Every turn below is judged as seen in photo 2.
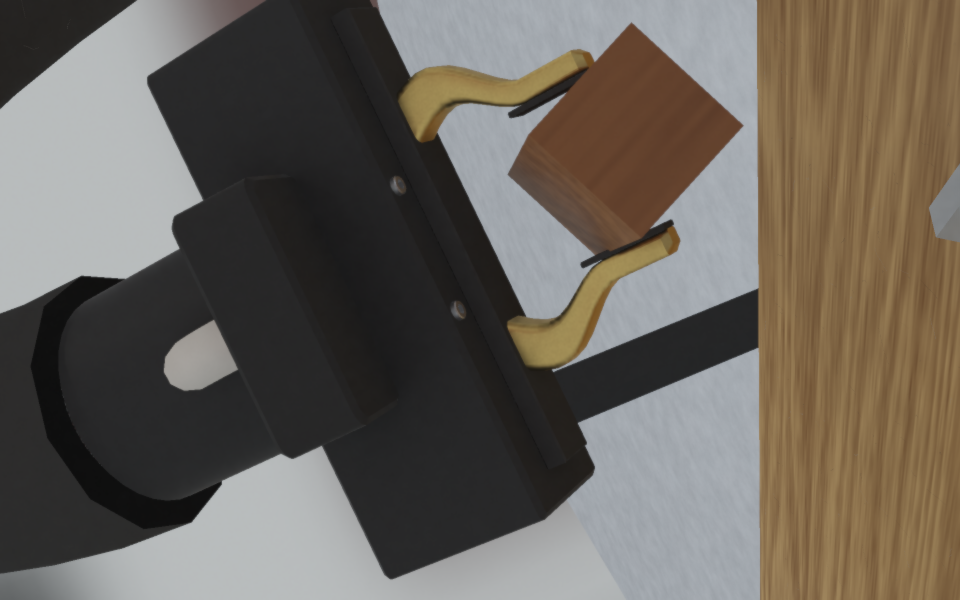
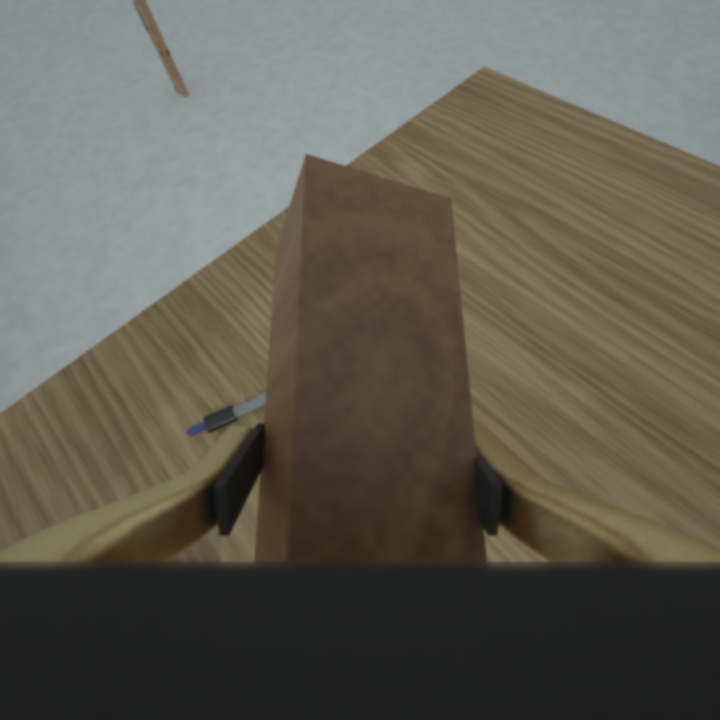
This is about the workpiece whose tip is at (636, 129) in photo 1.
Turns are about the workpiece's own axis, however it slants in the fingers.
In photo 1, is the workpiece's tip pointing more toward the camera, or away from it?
toward
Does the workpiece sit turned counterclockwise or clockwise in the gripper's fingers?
clockwise
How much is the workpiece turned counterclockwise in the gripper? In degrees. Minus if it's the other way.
-22
